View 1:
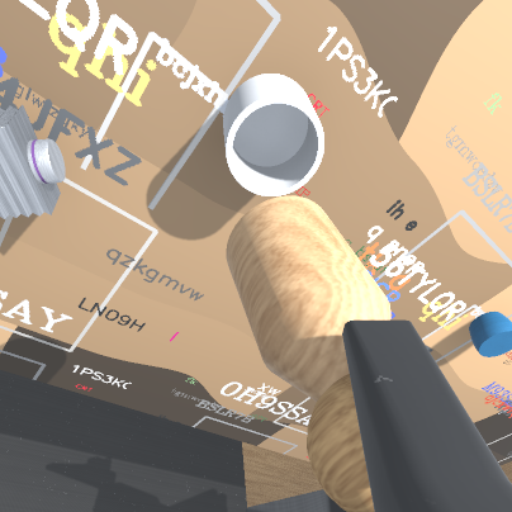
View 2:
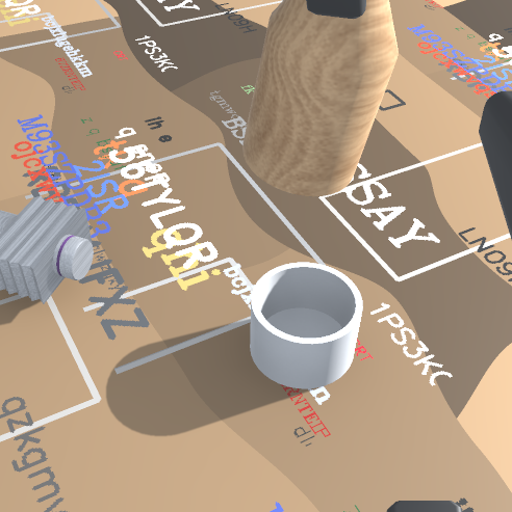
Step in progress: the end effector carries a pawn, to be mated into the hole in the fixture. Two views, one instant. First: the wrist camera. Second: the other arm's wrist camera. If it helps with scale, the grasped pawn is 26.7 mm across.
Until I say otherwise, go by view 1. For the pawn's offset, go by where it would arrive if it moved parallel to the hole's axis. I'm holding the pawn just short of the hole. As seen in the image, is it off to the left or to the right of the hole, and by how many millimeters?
To the left, 5.6 mm
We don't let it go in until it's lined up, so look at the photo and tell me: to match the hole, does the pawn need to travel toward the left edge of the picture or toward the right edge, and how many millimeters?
Toward the right edge, 5.6 mm
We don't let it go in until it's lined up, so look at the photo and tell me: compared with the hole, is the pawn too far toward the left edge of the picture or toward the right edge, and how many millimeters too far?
Toward the left edge, 5.6 mm
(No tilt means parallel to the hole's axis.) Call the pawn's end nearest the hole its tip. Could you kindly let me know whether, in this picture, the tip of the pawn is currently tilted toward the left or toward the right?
The tip is tilted toward the left.
